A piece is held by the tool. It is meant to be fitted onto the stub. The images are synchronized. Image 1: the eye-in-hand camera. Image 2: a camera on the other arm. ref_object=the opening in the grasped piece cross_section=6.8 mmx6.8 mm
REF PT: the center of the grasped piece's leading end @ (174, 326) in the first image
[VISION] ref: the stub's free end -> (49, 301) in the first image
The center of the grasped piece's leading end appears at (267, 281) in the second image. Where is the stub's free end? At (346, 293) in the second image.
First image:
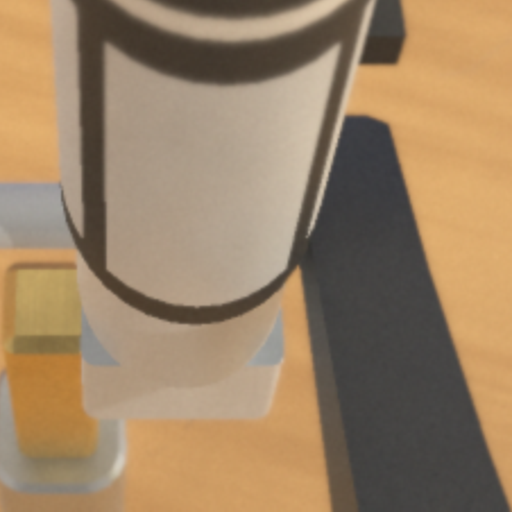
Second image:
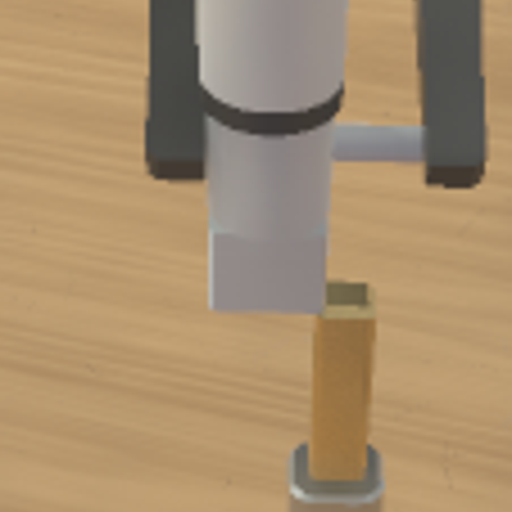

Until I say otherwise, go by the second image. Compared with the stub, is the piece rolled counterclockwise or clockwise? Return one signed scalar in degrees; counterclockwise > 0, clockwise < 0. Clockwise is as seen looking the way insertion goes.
0
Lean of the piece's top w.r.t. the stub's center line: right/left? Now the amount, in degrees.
0 deg
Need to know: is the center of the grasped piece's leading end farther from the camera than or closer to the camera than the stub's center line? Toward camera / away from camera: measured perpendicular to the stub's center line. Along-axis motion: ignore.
Farther
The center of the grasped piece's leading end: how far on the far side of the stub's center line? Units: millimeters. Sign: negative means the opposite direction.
+1.5
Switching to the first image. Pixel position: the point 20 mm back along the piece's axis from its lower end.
(186, 196)
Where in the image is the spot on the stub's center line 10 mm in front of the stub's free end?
(44, 240)
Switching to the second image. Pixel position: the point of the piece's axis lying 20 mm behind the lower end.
(270, 118)
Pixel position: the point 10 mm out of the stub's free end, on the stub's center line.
(351, 215)
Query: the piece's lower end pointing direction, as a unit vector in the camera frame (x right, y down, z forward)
[-0.04, 0.79, 0.62]
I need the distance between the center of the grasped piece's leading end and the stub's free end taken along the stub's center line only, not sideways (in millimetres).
0.2
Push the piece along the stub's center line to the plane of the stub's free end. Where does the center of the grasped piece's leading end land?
(267, 282)
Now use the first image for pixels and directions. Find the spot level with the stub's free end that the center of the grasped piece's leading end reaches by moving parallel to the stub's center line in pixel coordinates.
(174, 327)
